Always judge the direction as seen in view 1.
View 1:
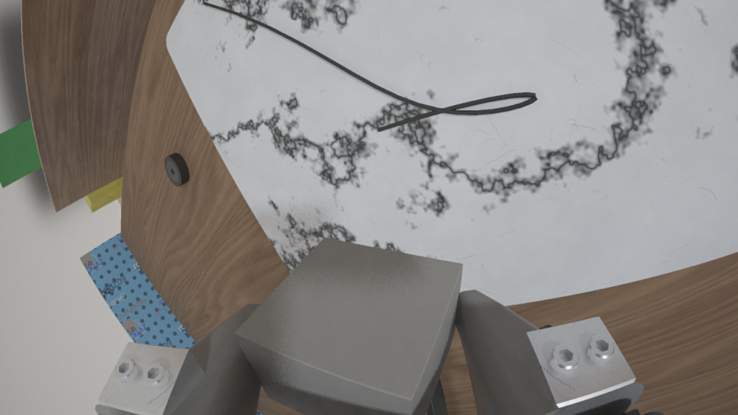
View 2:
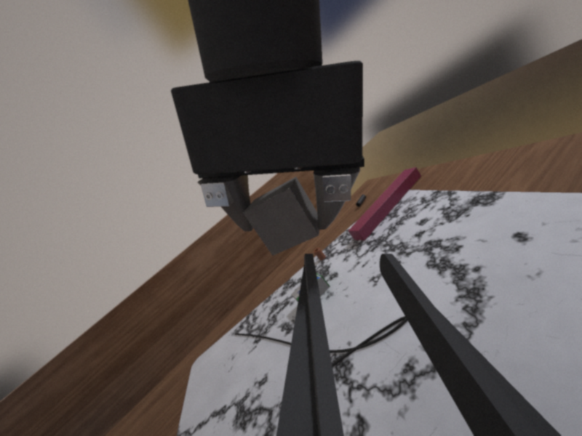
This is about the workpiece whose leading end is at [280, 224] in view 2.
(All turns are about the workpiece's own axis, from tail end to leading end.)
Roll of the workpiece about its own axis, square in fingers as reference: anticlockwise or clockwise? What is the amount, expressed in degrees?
Clockwise, 25°
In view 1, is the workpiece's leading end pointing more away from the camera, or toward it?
Away
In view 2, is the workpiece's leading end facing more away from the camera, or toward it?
Toward
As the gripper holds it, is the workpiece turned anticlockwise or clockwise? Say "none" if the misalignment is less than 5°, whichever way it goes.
Clockwise
